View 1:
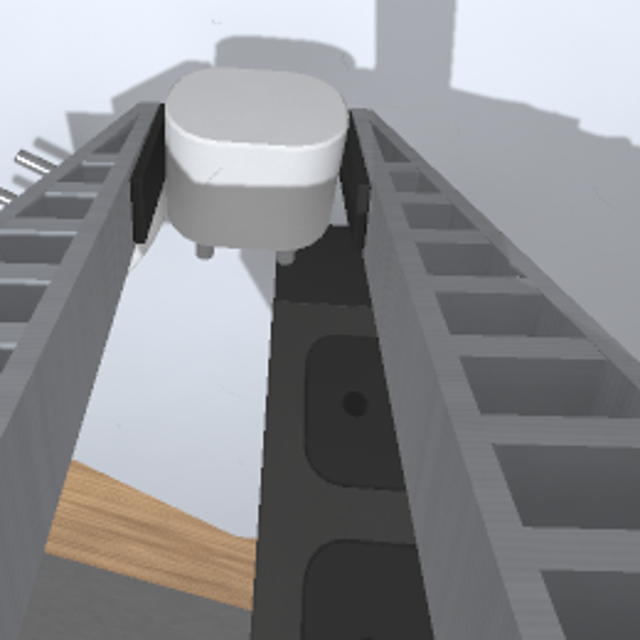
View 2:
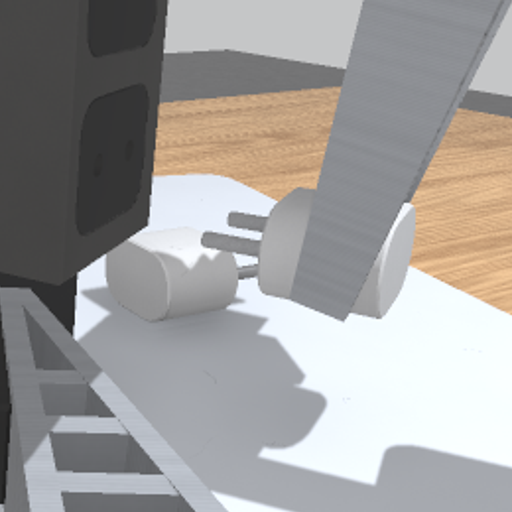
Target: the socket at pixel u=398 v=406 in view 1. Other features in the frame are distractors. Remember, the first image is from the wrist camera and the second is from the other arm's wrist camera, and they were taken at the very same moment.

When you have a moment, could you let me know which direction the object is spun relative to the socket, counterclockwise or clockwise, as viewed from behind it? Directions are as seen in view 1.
Counterclockwise
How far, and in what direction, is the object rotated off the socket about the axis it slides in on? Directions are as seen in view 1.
3 degrees counterclockwise
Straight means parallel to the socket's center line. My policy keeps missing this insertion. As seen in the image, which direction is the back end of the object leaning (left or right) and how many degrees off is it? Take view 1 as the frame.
Right, 4 degrees
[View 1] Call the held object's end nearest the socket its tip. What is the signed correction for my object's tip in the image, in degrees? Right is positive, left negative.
4°
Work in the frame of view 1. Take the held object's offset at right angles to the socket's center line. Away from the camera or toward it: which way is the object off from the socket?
away
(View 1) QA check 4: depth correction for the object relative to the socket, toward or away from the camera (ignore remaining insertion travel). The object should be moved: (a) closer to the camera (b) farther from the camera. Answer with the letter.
a
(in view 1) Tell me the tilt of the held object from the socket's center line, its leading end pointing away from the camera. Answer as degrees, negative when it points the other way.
1
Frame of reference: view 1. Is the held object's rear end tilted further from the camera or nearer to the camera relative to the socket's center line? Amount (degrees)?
Nearer, 1°
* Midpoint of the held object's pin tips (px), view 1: (244, 256)
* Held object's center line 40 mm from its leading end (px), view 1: (255, 127)
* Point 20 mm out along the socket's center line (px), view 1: (412, 353)
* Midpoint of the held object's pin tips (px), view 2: (216, 228)
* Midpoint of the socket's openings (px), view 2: (114, 157)
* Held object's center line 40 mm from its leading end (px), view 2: (372, 256)
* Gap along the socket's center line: 16.6 mm
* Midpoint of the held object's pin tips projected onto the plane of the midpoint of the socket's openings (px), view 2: (158, 217)
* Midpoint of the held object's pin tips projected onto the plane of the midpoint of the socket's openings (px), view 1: (244, 300)
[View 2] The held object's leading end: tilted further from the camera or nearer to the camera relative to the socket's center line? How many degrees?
Further, 4°
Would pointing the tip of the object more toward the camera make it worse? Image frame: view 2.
No
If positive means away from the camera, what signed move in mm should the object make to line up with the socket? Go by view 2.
-41.3 mm
